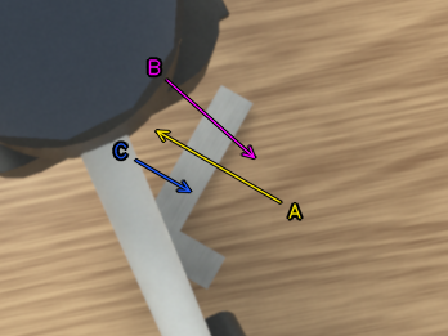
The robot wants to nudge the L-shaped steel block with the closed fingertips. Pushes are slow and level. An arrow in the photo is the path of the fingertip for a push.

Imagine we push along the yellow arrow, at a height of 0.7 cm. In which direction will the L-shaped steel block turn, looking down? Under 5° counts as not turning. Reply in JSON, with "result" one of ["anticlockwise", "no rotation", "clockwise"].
{"result": "anticlockwise"}
